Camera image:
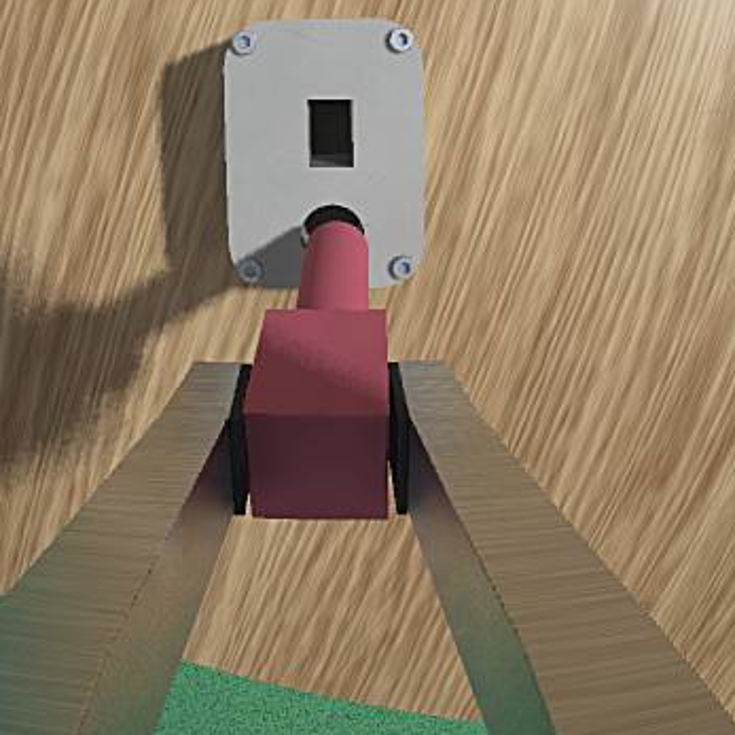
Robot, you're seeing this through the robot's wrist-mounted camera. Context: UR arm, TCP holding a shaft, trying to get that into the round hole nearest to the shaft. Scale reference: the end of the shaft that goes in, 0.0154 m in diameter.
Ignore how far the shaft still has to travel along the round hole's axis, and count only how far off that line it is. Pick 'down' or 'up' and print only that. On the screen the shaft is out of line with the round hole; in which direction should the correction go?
up
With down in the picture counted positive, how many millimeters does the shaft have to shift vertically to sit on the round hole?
-1 mm
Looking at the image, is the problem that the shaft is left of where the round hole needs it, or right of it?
It's right of it.
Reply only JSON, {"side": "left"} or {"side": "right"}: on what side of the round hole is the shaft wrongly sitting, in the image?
{"side": "right"}
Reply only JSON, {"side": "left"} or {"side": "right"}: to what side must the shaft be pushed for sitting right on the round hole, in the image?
{"side": "left"}
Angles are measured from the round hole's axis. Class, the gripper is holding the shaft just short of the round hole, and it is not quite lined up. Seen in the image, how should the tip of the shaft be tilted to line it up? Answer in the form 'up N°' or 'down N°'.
down 11°
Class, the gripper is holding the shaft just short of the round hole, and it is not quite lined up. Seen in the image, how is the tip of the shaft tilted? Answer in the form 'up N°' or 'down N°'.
up 11°
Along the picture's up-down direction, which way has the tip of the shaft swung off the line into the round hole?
Upward
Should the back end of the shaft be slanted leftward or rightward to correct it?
It should be slanted rightward.
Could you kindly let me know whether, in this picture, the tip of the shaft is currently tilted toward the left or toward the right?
The tip is tilted toward the right.
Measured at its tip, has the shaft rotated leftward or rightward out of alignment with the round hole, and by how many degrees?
Rightward, 3°
